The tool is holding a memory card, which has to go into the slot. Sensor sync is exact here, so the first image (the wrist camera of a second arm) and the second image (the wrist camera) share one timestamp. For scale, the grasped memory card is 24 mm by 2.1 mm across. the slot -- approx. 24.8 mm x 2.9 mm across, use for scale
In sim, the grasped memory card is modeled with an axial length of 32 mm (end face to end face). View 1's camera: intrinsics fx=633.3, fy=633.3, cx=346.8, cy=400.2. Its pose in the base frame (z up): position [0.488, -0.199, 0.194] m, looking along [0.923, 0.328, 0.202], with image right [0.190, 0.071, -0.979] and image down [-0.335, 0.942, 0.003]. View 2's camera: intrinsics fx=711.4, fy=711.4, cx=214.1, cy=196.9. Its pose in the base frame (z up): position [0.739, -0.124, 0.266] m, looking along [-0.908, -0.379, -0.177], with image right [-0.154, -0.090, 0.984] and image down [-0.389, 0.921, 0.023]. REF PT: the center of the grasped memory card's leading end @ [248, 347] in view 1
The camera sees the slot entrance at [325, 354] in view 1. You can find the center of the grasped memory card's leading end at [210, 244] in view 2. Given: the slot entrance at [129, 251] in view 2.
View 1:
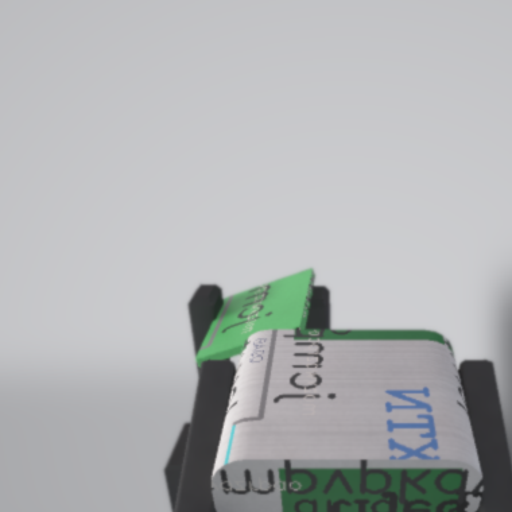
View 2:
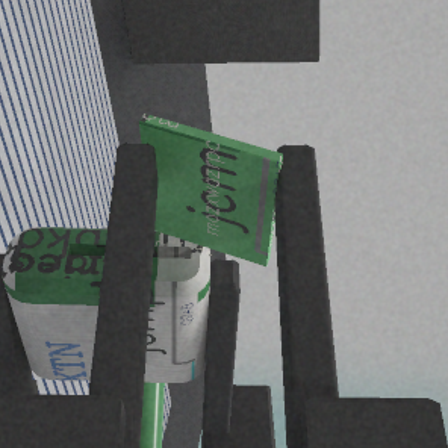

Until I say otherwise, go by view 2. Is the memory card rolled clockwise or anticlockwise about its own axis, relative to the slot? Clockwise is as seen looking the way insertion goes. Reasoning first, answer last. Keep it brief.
Across its leading end, its midline runs from [154, 226] to [268, 263]
Matched to the slot, that would run from [149, 243] to [271, 244]
So it's rolled about 20° clockwise
Answer: clockwise

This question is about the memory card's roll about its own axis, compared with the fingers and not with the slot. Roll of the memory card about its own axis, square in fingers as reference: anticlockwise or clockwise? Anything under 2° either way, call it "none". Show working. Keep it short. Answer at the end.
Across its leading end, its midline runs from [154, 226] to [268, 263]
Square in the fingers, that would run from [149, 243] to [271, 244]
So it's rolled about 20° clockwise
Answer: clockwise

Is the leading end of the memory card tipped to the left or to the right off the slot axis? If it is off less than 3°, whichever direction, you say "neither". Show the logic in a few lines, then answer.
Leading end at [210, 244]
30 mm back along its center line: [209, 144]
If it were straight, that would be at [216, 131]
The difference has a component of 7.5 px to the left
At about 6.09 px/mm, that's 7.5 / 6.09 = 1.2 mm
Its back end leans asin(1.2 / 30) = 2° that way, so its leading end points to the right
Answer: neither

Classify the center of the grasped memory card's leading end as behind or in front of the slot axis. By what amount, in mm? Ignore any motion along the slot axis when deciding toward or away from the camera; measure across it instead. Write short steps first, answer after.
Leading end at [210, 244], slot at [129, 251]
Gap along the axis ≈ 4.4 mm
Pushed straight in, it lands at [209, 257]
Its miss has a component of 8.2 px toward the viewer
Scale that way ≈ 3.96 px/mm
Offset = 8.2 / 3.96 = 2.1 mm
Answer: 2.1 mm in front

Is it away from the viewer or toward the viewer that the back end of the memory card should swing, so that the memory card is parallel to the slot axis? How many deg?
6° away

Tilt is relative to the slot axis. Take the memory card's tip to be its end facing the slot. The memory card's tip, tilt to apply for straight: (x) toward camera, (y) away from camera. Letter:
x

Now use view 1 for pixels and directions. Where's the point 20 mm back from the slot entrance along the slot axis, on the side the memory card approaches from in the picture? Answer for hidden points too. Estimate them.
[327, 304]

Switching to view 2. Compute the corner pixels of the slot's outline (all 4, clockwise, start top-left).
[68, 243], [191, 247], [191, 258], [66, 254]

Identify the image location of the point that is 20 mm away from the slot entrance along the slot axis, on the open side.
[124, 183]

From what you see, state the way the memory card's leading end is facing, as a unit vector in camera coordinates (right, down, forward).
[0.00, 0.59, 0.81]

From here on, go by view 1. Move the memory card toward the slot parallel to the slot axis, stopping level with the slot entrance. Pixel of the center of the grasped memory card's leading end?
[245, 359]

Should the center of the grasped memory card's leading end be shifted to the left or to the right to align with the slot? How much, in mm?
15.7 mm right
